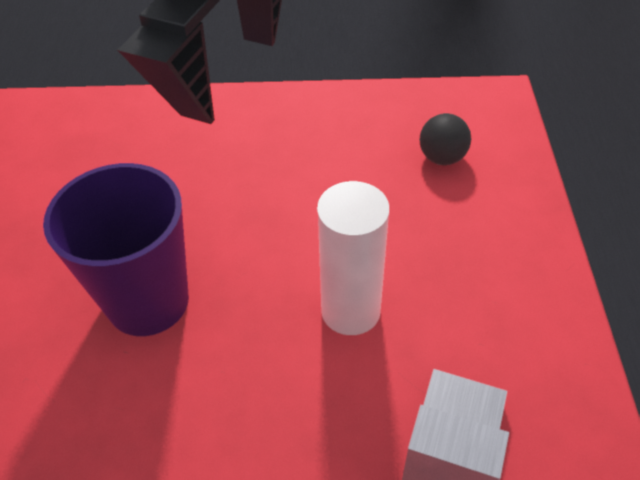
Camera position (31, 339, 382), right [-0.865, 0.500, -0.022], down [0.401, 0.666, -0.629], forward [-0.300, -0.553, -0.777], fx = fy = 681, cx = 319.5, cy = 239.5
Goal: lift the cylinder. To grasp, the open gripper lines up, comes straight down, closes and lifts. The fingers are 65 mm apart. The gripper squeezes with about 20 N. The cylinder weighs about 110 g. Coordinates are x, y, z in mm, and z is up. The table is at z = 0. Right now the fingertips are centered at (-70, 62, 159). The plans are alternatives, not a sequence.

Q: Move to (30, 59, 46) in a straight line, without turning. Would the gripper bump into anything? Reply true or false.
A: true

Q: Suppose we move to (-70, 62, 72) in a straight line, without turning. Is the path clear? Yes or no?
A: Yes

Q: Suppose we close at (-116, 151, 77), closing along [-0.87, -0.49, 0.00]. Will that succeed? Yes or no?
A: No

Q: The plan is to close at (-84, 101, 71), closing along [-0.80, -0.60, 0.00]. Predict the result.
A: The fingers miss it, and close on air.

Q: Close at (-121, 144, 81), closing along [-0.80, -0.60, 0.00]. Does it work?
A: No.

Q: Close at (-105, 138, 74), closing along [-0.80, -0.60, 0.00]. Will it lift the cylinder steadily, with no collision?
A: Yes
